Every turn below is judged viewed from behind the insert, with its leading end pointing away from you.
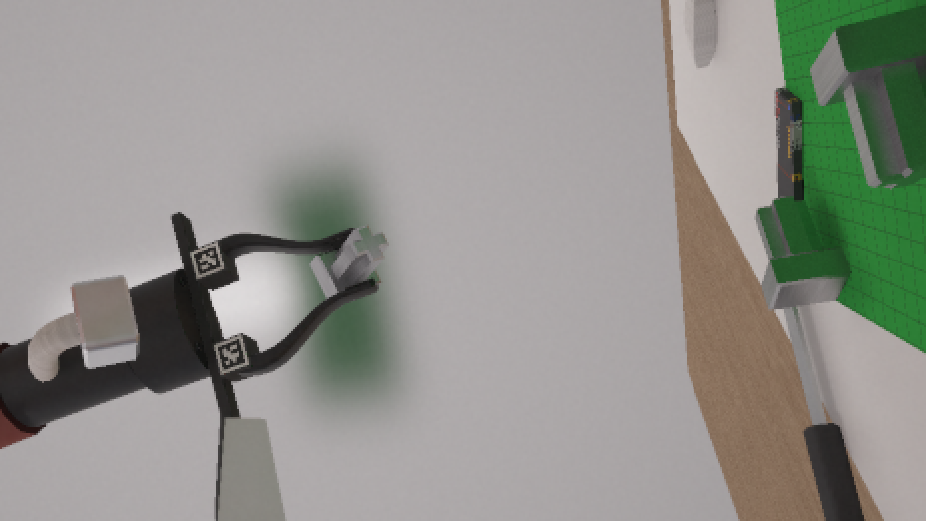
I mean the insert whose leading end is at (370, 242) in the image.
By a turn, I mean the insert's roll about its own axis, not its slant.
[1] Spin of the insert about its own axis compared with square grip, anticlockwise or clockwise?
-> Clockwise
